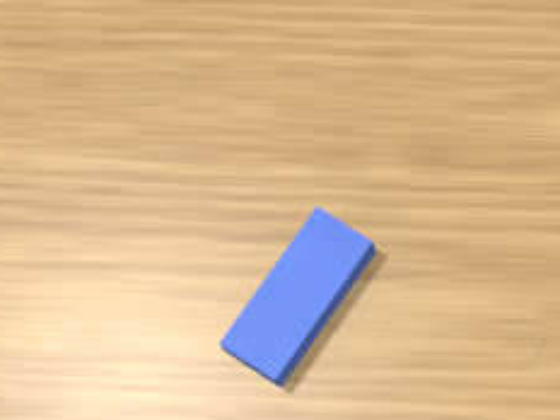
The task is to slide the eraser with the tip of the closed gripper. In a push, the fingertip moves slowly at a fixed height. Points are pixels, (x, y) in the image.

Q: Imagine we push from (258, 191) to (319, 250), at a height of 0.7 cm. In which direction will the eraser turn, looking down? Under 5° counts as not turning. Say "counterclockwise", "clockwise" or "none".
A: clockwise
